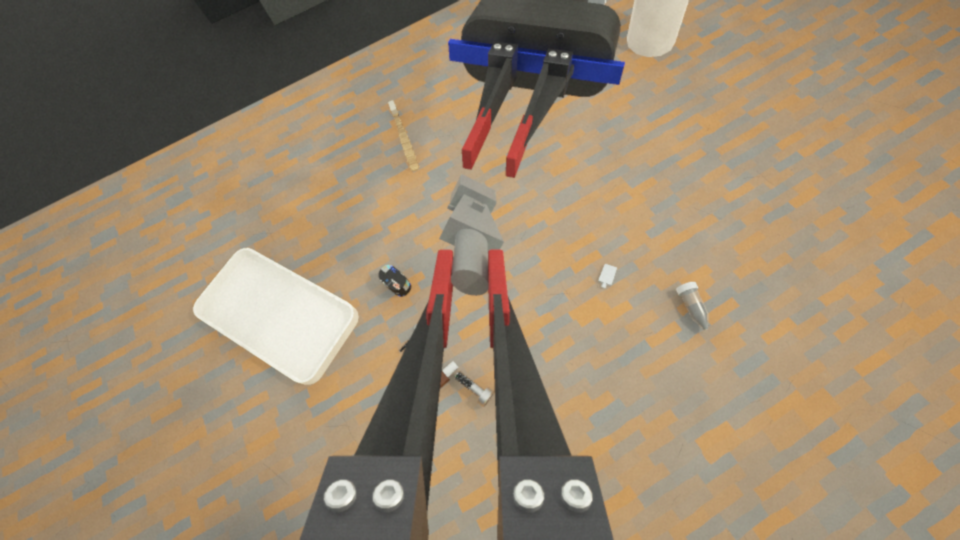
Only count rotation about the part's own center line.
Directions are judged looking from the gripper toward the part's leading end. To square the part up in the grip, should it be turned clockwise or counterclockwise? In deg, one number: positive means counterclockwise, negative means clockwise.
27
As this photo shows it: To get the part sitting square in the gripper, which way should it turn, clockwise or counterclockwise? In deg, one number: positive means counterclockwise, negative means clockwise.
27
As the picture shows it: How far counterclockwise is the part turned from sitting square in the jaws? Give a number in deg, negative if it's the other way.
-27
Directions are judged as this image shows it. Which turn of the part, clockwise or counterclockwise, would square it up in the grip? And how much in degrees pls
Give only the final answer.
counterclockwise, 27°
